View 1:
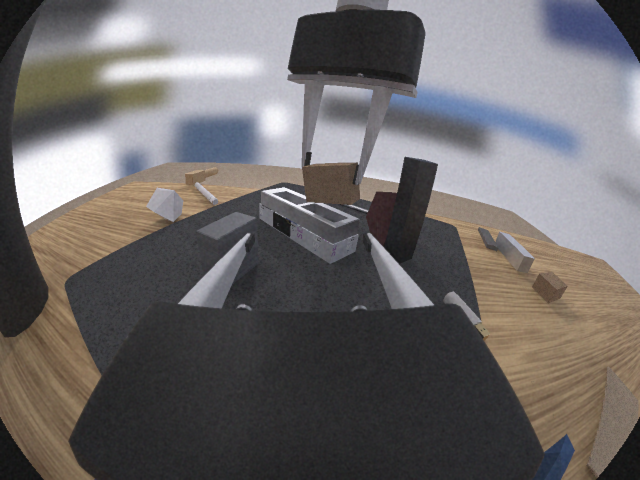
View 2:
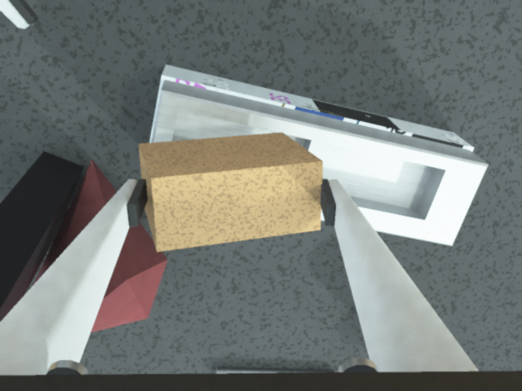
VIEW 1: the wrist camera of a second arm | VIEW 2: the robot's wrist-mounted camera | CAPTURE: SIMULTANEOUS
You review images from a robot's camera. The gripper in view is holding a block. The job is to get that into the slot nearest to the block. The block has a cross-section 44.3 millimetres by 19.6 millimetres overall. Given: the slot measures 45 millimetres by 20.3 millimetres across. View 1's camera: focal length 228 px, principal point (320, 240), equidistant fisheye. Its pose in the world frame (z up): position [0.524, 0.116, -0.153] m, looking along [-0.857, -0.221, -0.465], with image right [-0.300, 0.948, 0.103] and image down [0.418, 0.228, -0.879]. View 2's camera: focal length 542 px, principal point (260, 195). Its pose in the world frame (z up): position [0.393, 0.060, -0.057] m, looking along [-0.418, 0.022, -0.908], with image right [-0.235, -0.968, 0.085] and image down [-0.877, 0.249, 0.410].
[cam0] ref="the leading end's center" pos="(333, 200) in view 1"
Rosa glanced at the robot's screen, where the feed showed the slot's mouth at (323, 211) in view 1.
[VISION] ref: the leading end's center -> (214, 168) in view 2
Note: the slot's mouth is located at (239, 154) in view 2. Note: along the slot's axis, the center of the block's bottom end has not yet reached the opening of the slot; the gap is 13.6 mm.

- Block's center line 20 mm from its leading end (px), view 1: (330, 178)
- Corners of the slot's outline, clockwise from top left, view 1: (299, 206), (314, 203), (348, 218), (333, 222)
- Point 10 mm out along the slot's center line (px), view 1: (324, 201)
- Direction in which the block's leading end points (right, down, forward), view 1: [0.11, 0.90, 0.41]
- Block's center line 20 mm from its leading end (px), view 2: (229, 189)
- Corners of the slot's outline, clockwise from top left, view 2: (177, 110), (311, 140), (295, 194), (166, 168)
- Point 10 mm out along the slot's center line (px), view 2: (240, 164)
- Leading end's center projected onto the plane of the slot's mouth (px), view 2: (213, 153)
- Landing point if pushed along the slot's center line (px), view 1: (331, 214)
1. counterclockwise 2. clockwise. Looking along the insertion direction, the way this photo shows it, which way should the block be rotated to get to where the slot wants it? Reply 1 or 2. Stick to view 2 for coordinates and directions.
2
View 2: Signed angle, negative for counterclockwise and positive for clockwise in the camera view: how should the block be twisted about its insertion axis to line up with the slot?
14°
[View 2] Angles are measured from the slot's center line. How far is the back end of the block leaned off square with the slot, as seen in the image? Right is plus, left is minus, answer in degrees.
12°
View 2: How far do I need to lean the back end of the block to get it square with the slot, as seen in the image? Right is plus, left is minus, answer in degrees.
-12°
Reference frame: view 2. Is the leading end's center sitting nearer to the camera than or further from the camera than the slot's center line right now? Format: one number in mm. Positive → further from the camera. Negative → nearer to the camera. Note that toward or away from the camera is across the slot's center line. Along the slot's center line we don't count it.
-1
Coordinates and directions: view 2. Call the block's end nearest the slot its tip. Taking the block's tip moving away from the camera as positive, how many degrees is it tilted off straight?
3°
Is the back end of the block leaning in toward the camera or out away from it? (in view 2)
toward
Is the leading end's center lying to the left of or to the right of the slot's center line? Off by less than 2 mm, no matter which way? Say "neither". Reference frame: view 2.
Left
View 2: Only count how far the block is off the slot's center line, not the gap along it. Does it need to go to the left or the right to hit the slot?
right
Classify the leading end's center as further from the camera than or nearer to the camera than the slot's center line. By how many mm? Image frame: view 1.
4 mm nearer
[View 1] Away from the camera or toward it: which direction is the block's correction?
Away from the camera.
